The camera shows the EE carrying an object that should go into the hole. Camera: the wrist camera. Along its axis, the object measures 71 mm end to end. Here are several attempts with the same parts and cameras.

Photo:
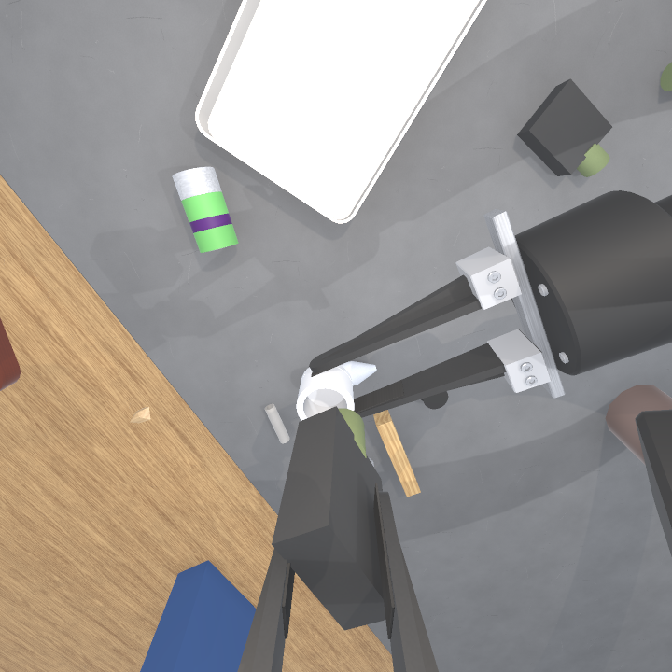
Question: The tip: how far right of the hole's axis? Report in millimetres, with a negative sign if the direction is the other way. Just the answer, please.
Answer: 9
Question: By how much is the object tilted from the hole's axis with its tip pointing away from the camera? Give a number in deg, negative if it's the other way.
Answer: -1
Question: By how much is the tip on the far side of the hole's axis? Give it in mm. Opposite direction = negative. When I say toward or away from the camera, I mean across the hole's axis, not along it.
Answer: 0
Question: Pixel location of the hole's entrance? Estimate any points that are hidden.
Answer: [325, 407]
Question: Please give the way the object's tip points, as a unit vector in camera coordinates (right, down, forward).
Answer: [0.04, -0.39, 0.92]
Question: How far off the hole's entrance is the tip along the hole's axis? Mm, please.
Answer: 14 mm

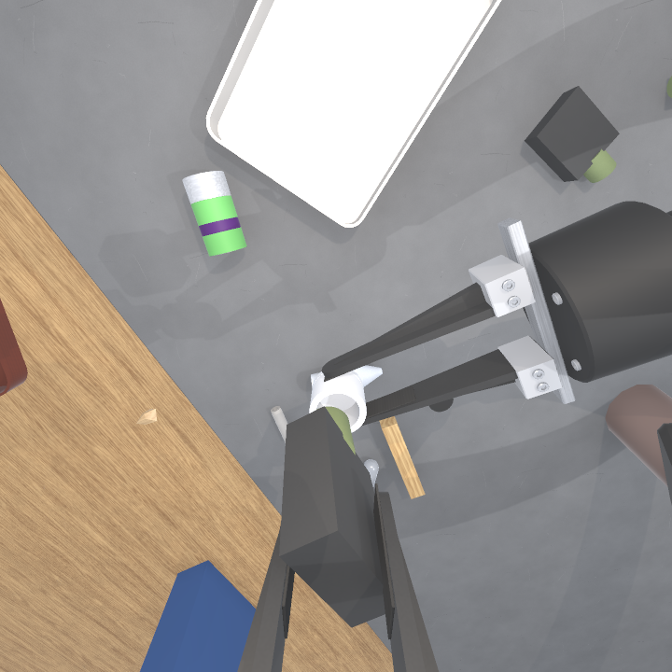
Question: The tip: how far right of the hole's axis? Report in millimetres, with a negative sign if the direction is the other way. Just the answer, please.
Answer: -5
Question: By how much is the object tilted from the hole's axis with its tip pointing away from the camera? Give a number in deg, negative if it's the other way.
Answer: -2
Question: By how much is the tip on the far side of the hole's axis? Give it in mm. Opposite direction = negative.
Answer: -4
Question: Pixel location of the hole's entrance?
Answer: [337, 412]
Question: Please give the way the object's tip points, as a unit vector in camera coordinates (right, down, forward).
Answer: [-0.10, -0.41, 0.91]
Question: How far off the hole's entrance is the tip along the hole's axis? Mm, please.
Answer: 15 mm

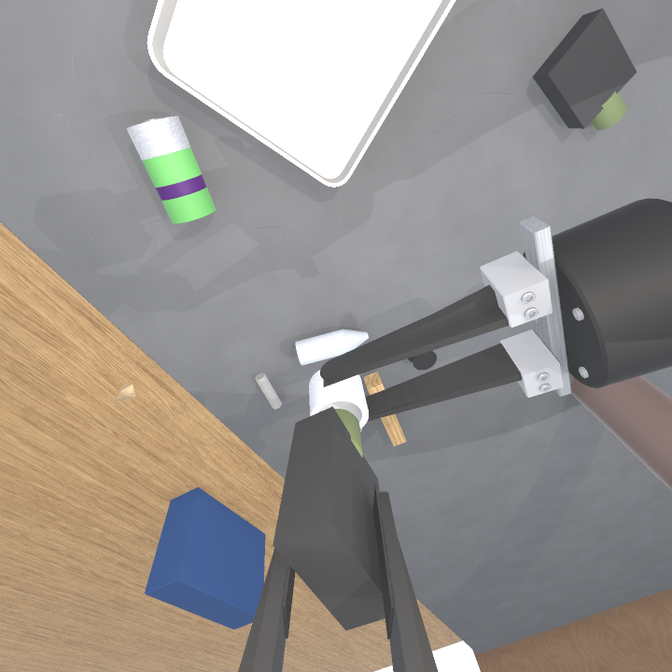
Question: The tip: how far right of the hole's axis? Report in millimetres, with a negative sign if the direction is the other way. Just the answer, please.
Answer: -1
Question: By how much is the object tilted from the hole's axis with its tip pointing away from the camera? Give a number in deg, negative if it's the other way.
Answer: 13
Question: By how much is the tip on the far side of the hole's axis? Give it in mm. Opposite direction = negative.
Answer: -4
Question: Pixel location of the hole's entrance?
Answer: [339, 417]
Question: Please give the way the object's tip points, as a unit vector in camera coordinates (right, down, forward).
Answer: [0.00, -0.38, 0.93]
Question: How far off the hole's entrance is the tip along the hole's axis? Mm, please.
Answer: 9 mm

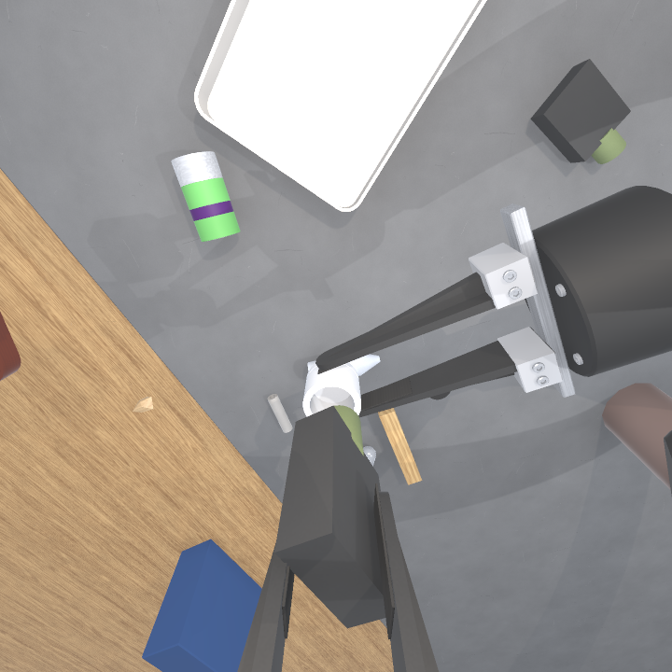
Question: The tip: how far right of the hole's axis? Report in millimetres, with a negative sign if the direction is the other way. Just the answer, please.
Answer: 3
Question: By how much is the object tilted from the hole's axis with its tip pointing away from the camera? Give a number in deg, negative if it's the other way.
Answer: 0
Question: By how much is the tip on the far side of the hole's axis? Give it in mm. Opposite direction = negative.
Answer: 0
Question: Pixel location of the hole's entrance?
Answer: [332, 405]
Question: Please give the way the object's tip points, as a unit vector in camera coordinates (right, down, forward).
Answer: [0.00, -0.43, 0.90]
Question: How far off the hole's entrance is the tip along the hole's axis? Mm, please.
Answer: 13 mm

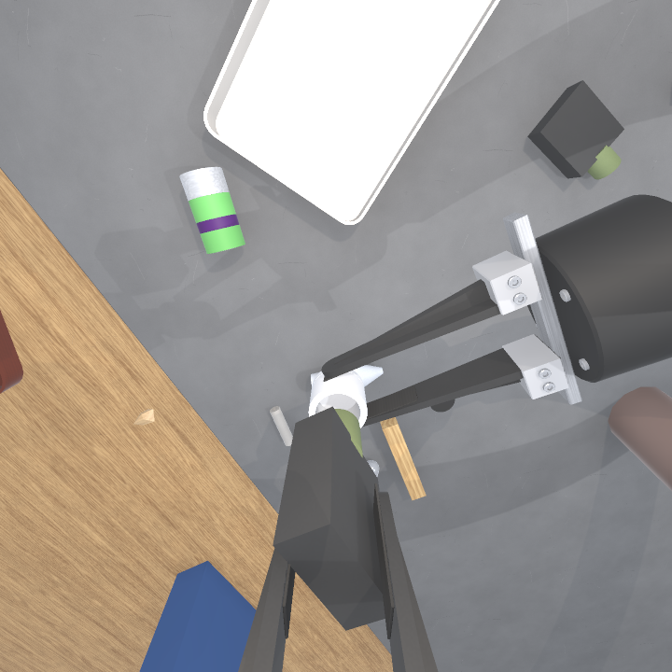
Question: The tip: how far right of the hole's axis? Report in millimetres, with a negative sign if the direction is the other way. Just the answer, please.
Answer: 0
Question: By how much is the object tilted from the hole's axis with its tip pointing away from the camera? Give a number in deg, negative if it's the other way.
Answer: 0
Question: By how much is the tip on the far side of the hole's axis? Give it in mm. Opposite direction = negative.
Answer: 0
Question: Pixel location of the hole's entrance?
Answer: [338, 413]
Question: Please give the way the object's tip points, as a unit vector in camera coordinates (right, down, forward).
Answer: [0.00, -0.38, 0.93]
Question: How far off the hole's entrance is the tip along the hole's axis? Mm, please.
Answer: 11 mm

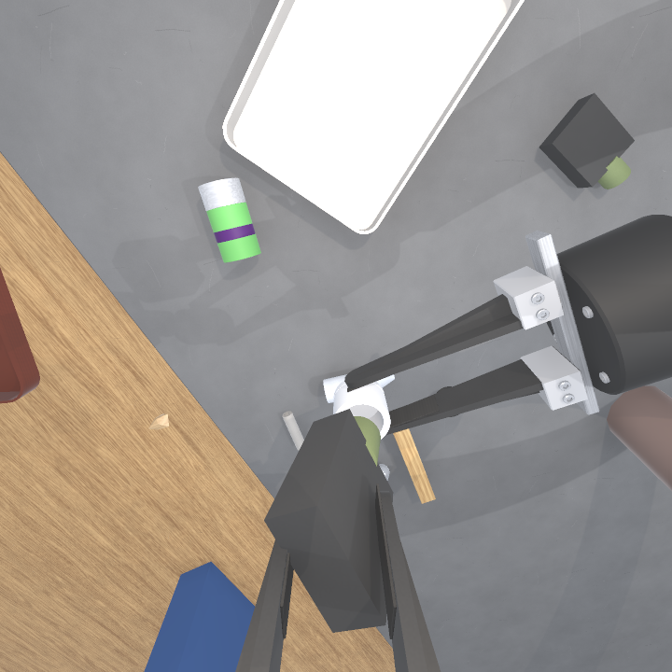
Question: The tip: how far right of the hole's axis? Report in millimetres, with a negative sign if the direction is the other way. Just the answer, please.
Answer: -2
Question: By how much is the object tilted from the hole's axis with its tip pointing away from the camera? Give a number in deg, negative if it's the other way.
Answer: 7
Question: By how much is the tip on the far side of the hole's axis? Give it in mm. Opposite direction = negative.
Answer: -4
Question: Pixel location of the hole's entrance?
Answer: [361, 422]
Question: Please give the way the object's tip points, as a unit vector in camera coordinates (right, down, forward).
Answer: [0.20, -0.28, 0.94]
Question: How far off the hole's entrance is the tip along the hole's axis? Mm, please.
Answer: 14 mm

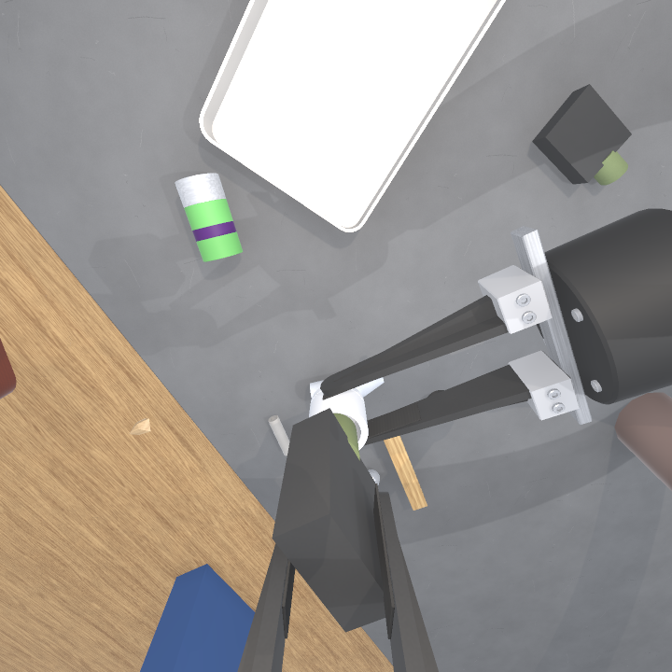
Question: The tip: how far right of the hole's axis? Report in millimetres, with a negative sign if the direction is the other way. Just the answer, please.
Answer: -1
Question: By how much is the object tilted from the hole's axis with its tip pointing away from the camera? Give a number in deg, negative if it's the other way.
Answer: 4
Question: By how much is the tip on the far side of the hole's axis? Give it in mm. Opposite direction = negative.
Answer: -2
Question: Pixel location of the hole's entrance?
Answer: [337, 433]
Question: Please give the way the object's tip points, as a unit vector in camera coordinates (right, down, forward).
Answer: [-0.02, -0.32, 0.95]
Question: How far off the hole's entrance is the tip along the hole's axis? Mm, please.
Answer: 1 mm

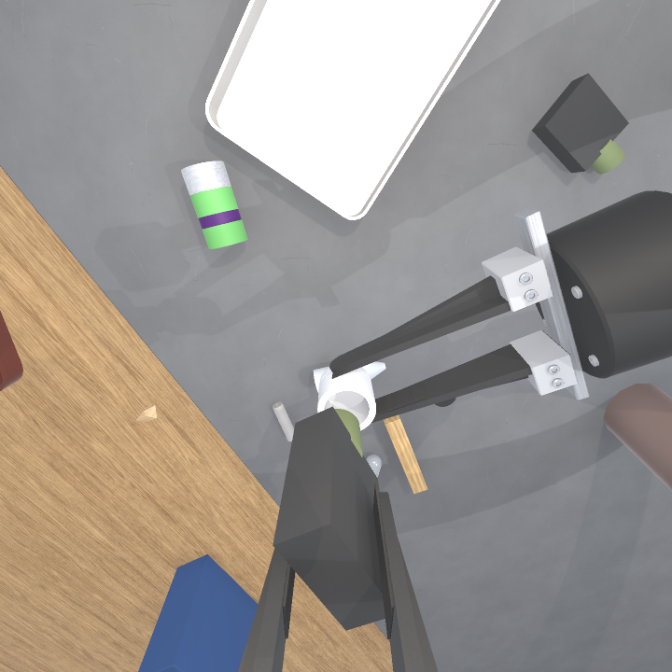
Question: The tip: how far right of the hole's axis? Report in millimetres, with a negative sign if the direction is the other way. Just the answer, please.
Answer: -5
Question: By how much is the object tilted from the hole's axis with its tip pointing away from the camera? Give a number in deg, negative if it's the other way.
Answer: 1
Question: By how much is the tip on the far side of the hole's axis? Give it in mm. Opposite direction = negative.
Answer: 1
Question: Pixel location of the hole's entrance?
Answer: [346, 409]
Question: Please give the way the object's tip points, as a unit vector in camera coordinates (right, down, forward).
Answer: [0.00, -0.38, 0.93]
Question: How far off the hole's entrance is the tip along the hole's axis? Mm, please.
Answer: 11 mm
